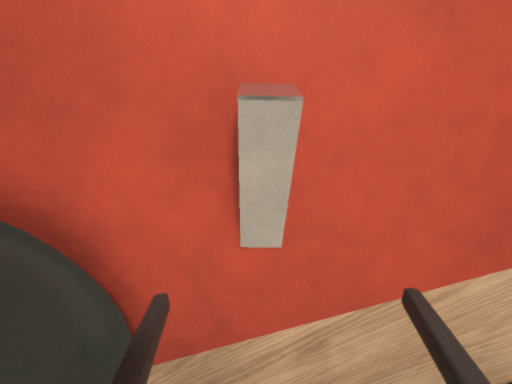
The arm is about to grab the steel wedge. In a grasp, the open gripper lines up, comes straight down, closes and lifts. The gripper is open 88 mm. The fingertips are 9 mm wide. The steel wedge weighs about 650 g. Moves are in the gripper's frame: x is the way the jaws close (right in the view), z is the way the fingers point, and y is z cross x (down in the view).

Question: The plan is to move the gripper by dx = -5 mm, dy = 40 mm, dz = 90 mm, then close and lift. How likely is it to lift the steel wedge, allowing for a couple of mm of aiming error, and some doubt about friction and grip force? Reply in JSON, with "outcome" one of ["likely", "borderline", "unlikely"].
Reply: {"outcome": "unlikely"}

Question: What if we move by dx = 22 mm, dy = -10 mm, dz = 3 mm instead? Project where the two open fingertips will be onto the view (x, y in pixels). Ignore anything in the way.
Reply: [224, 274] and [462, 269]

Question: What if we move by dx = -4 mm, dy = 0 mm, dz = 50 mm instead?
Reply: [183, 227] and [353, 223]

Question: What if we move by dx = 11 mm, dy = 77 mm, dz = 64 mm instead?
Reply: [224, 311] and [355, 308]

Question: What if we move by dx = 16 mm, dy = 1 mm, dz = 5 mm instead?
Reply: [212, 292] and [437, 287]
